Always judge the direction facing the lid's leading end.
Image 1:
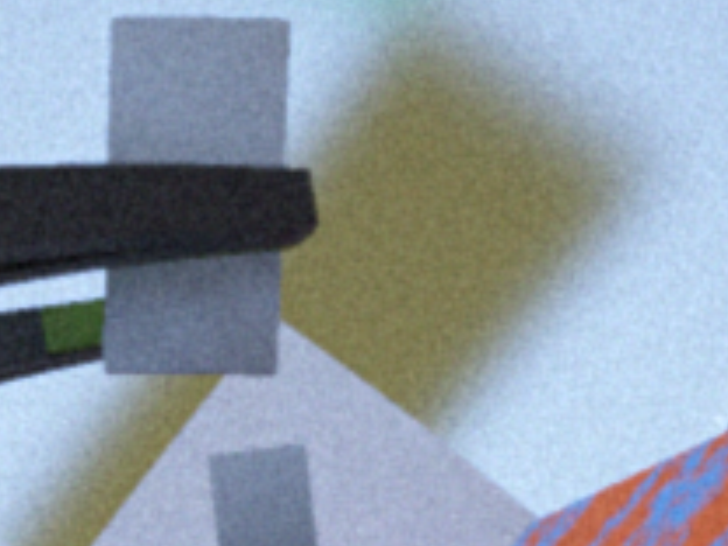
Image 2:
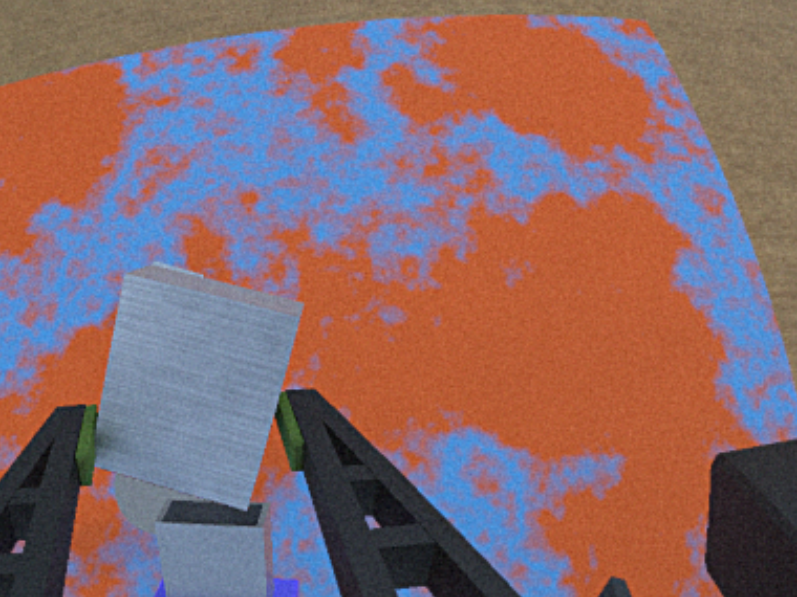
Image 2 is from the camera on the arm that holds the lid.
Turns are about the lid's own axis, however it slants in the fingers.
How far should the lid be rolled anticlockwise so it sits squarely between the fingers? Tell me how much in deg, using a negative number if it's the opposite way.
-13.6
